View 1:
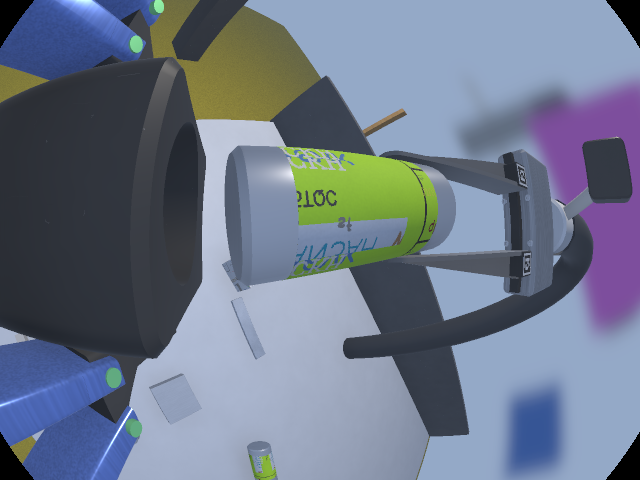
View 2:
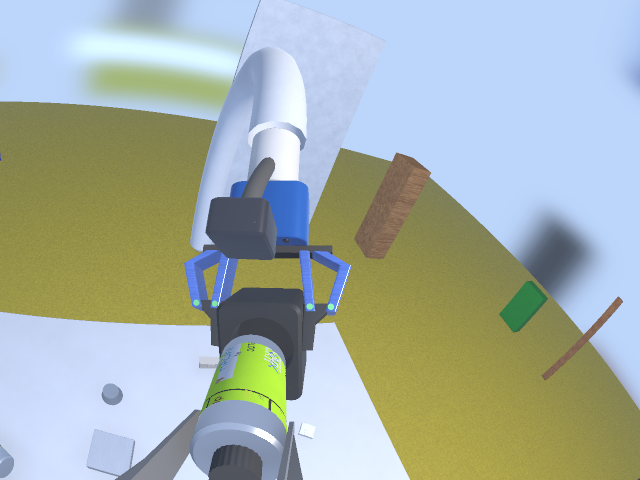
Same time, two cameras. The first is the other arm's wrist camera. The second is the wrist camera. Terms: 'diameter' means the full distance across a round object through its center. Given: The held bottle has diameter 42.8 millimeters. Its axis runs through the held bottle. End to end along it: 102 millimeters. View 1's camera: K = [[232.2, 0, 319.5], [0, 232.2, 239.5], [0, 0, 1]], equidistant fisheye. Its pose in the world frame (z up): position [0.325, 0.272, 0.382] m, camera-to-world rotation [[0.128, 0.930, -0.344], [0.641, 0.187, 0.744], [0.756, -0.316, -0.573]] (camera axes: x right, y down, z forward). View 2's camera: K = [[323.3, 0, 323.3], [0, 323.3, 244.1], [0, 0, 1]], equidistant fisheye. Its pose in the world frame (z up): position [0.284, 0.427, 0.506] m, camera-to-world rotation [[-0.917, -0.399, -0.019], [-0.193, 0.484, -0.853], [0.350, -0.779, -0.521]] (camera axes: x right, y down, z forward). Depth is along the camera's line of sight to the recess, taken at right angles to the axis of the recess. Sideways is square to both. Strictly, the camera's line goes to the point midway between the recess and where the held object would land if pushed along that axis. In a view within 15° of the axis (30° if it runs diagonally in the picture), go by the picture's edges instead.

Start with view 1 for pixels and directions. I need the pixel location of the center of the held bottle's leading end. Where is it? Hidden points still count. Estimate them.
(230, 216)
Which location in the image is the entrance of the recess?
(185, 203)
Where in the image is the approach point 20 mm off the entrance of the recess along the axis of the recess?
(253, 205)
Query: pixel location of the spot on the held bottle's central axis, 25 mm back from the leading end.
(304, 211)
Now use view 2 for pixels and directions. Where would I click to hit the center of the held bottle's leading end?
(253, 362)
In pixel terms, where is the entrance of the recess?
(261, 348)
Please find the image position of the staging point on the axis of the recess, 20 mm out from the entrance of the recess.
(255, 359)
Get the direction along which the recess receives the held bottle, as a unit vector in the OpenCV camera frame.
[0.00, -0.04, 1.00]
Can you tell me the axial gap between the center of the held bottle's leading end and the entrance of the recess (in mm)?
13
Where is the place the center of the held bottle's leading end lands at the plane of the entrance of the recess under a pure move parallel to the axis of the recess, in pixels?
(257, 354)
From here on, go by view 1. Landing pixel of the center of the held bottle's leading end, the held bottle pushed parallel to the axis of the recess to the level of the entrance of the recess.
(188, 216)
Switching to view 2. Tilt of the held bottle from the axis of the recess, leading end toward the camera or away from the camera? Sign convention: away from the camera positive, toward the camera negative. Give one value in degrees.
-3
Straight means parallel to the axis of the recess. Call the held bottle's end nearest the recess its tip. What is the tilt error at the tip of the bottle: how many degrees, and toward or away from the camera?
3° toward the camera
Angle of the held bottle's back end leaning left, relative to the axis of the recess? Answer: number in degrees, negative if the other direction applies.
-9
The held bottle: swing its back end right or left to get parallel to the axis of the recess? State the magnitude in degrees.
9° left
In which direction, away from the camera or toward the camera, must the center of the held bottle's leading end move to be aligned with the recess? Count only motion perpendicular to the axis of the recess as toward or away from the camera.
toward
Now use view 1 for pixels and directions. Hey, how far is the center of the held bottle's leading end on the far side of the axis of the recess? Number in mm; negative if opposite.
4
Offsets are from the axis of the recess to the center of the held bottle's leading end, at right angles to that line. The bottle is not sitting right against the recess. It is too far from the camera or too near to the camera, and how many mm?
Too far from the camera, by 4 mm.
